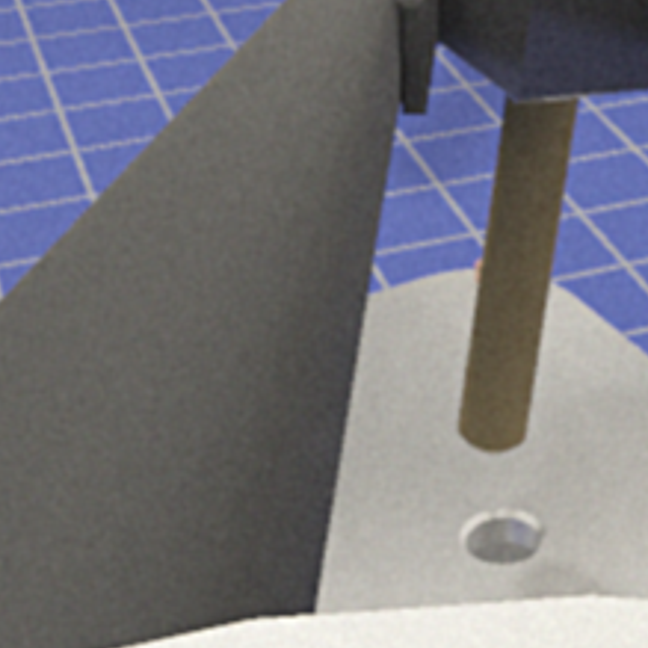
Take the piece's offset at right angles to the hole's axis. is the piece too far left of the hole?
yes

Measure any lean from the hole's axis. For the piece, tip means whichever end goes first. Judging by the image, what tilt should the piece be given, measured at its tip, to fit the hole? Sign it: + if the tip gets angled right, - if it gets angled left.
8°

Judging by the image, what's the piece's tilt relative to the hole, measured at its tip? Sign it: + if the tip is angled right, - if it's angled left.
-8°

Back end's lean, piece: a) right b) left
a

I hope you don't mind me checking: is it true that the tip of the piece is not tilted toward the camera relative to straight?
No
